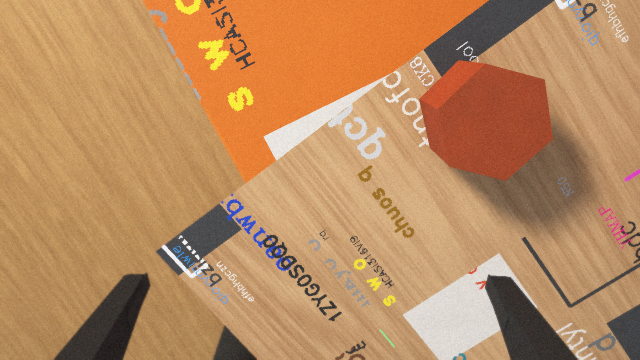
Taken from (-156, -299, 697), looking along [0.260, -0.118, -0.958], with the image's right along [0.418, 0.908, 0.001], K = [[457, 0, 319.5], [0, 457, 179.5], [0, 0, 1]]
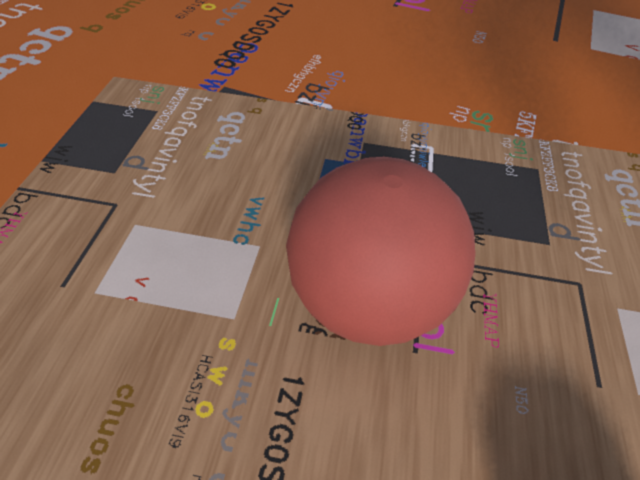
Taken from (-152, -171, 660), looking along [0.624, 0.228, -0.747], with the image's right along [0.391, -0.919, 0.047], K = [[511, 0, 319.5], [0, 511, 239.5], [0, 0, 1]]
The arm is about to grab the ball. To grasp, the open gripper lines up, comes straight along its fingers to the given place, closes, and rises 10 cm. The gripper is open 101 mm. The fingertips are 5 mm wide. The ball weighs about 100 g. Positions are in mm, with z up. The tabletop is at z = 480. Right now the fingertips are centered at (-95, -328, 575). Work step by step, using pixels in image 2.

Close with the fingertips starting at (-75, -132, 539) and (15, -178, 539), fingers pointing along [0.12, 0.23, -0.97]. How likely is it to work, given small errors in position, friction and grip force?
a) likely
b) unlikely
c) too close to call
Open fingertips: (280, 294) and (494, 159)
Their height above the table: 59 mm
Way in: clear.
The fingers overlap it by 9 mm from their tips.
They meet a corner or a slope.
That's too steep for friction to hold.
Answer: b
